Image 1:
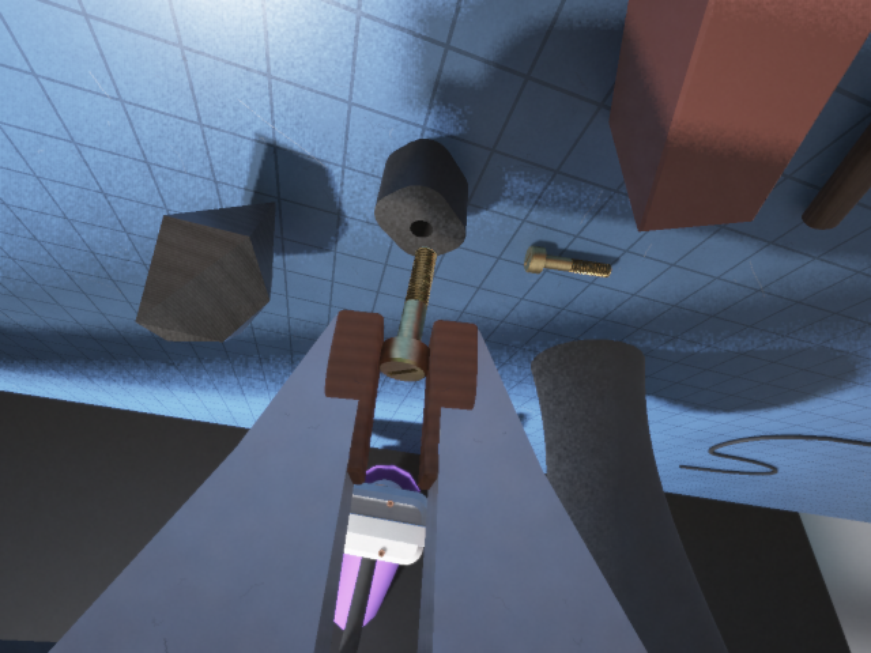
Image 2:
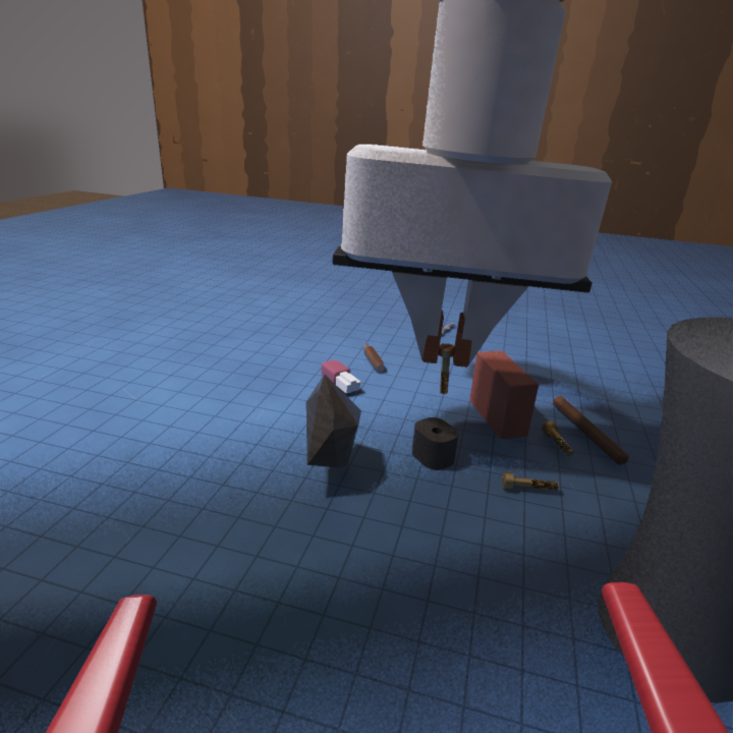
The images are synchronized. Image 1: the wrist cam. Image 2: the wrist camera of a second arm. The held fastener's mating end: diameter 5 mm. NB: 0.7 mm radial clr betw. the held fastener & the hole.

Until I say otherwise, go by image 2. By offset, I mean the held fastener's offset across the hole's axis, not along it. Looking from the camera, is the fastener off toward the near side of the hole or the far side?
Far side

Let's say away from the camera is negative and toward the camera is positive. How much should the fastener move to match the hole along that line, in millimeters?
+11.8 mm

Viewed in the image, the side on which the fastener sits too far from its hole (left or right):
Right

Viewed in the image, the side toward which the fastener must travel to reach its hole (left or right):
Left

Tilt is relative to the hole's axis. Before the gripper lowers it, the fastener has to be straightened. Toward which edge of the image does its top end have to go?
Right

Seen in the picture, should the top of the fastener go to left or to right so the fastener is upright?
right

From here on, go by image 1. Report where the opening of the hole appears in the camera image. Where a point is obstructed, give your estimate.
[421, 229]

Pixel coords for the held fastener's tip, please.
[426, 254]

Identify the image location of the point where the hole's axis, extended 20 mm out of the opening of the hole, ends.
[413, 286]

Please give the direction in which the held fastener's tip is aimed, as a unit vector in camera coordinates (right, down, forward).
[0.14, -0.84, 0.52]

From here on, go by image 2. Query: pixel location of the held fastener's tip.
[443, 392]

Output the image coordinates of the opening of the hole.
[436, 430]

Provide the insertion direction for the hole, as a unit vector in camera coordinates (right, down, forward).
[-0.06, 0.90, 0.43]

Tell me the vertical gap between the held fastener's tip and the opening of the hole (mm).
19.2

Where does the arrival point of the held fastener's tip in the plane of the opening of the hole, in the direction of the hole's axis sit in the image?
[440, 420]

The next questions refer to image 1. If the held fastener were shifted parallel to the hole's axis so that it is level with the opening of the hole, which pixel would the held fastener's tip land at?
[433, 196]

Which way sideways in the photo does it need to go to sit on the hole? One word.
left

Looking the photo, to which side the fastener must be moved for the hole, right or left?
Left
